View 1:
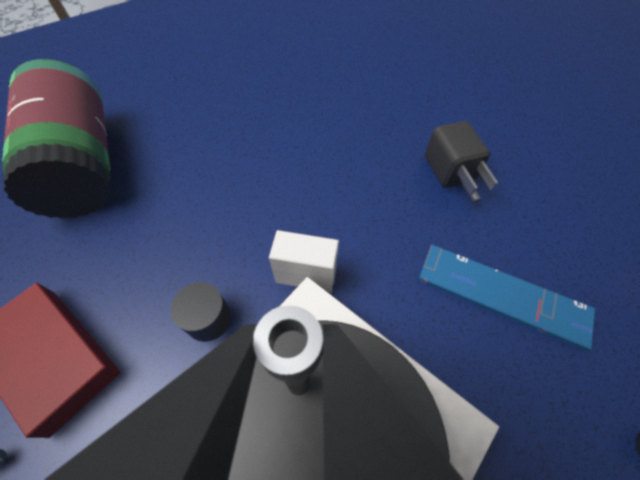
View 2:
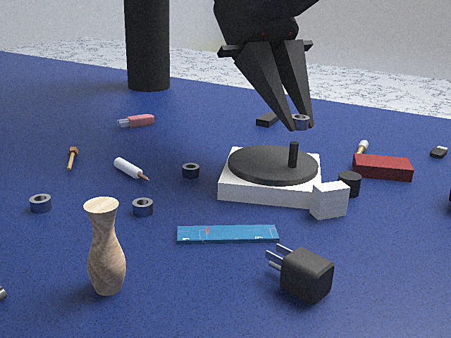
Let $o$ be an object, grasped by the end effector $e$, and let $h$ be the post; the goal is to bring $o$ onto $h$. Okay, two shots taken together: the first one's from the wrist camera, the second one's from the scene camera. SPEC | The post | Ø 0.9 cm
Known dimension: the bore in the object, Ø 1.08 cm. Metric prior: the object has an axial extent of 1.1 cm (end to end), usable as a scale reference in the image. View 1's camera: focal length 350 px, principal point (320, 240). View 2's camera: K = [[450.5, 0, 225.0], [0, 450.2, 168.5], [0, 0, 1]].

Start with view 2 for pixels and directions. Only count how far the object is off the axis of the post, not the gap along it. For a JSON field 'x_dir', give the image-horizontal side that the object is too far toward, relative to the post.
right
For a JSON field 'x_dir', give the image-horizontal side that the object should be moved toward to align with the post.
left
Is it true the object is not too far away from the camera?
Yes
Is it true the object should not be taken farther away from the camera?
No
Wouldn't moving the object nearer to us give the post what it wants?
No
